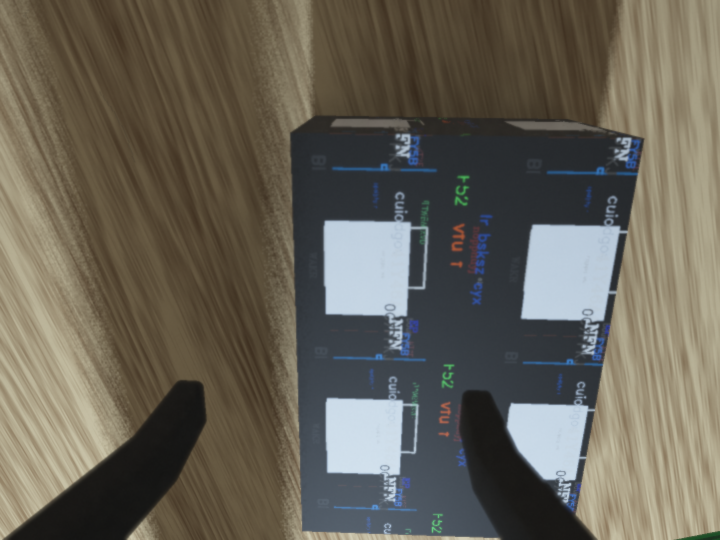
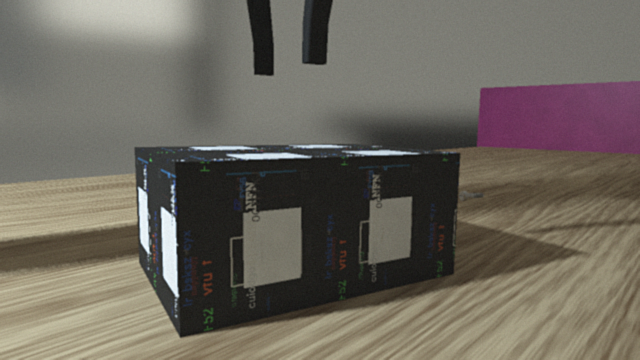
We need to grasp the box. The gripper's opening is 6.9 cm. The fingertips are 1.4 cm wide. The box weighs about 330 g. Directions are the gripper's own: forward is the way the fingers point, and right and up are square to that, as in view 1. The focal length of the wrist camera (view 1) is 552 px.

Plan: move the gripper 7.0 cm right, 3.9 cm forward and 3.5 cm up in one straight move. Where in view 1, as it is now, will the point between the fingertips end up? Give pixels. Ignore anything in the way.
[567, 249]

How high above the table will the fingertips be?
8.6 cm

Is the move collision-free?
Yes.
